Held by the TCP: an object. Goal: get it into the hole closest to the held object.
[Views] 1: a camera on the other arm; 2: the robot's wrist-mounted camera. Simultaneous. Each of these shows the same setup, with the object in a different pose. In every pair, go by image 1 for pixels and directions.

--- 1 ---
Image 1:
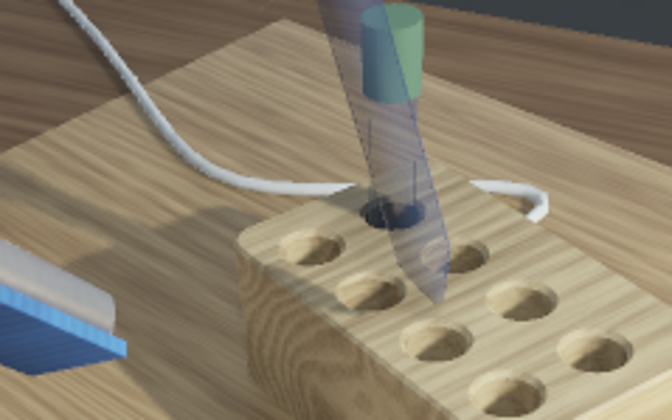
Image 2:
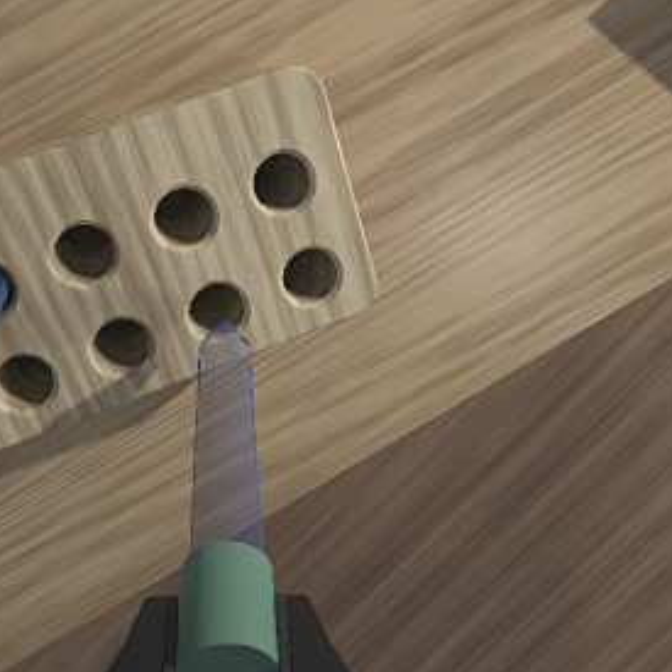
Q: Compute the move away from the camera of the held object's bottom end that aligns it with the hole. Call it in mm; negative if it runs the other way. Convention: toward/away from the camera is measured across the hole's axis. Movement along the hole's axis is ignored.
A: 0.1

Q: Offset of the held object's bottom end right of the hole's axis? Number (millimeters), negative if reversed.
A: 0.0

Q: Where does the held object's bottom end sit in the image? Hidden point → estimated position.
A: (437, 300)

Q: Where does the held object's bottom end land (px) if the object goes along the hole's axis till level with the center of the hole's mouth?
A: (436, 340)

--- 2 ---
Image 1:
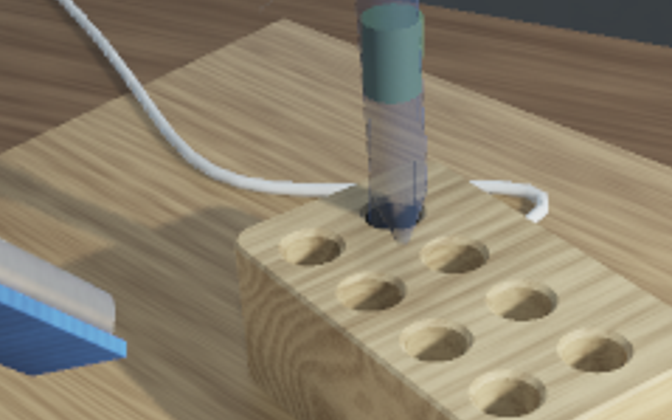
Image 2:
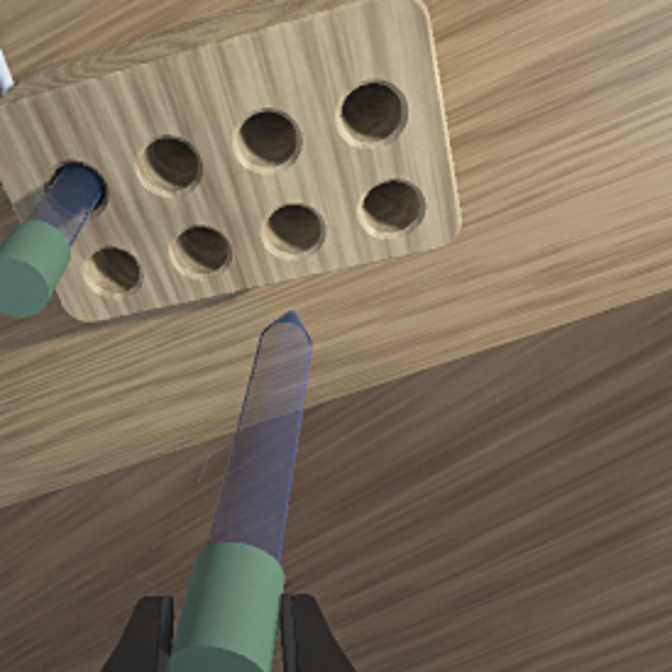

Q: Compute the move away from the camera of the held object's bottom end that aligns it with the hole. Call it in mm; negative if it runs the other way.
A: 2.8

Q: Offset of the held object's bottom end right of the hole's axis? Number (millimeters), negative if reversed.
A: -7.2

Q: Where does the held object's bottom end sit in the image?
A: (402, 240)

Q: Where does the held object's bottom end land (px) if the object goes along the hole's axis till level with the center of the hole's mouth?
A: (402, 348)

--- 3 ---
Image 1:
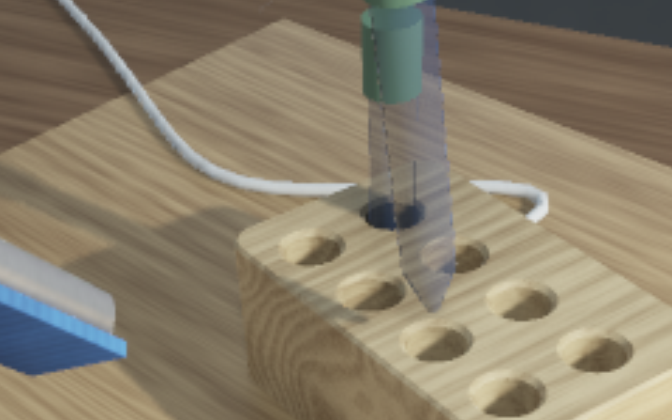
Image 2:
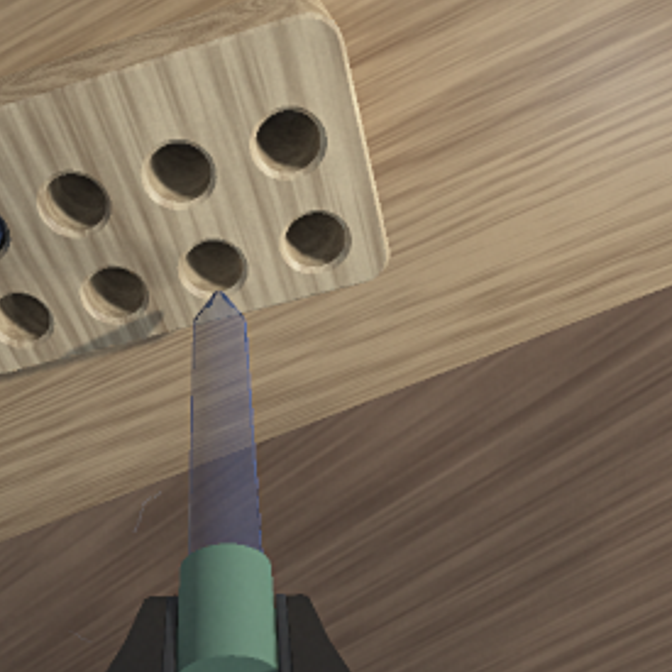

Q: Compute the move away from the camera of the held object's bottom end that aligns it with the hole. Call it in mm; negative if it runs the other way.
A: 1.9

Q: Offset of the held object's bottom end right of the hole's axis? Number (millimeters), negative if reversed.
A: -0.8

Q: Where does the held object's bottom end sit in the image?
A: (433, 308)

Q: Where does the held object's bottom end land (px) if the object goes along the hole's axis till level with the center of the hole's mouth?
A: (432, 345)

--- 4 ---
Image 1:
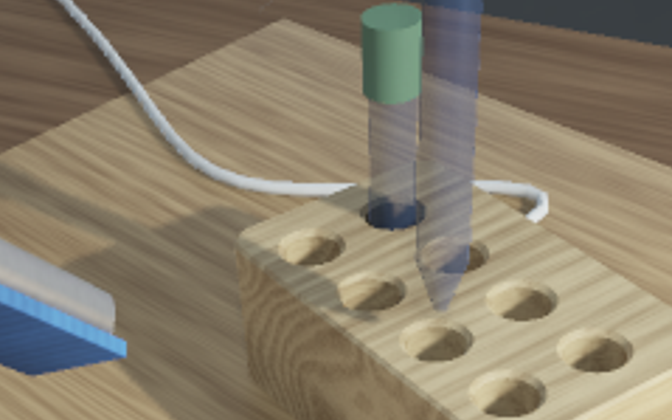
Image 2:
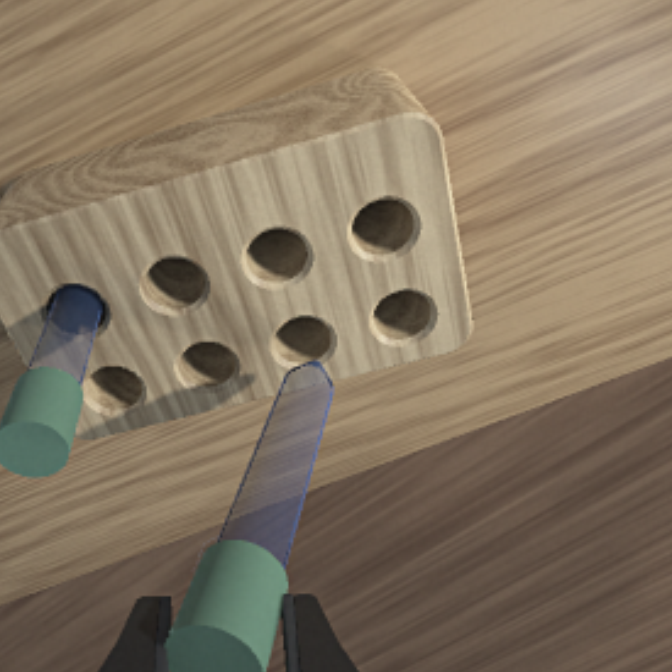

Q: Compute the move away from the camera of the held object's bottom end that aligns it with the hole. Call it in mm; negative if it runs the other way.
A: 1.8

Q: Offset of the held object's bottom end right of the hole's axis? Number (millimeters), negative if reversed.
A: 0.7

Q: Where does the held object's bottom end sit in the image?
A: (440, 309)

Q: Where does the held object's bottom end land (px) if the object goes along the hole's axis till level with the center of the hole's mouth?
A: (439, 344)

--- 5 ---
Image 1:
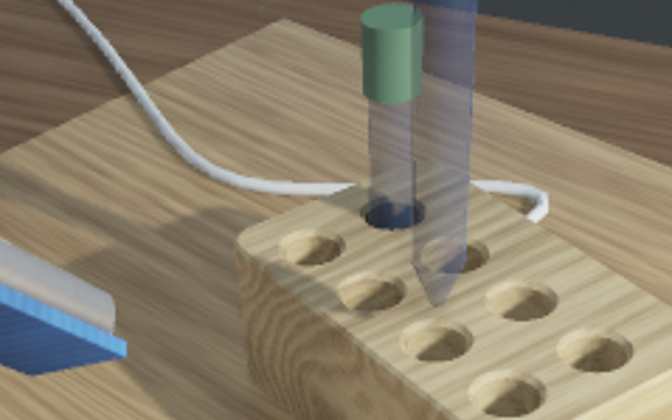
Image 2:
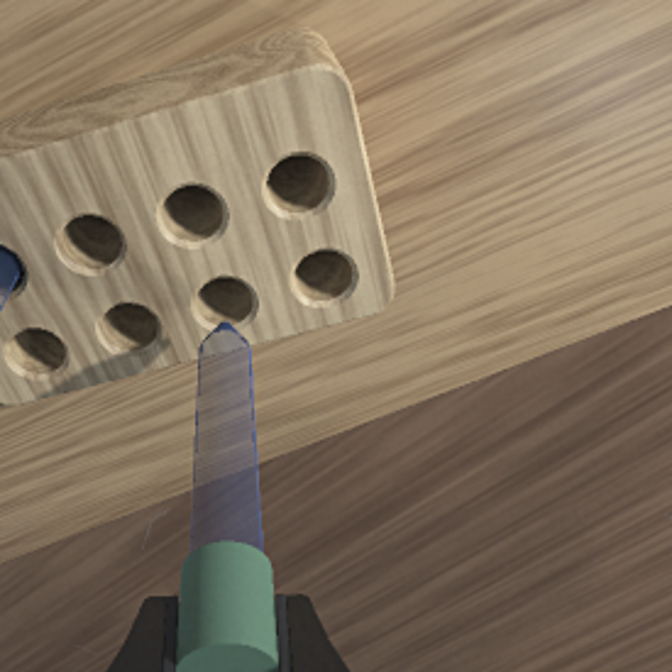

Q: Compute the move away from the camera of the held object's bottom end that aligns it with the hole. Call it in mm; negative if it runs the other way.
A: 0.0

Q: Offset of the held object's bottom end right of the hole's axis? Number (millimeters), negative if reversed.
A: 0.0

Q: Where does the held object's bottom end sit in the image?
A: (437, 303)

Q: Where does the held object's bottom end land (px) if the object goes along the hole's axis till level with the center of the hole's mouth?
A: (436, 340)
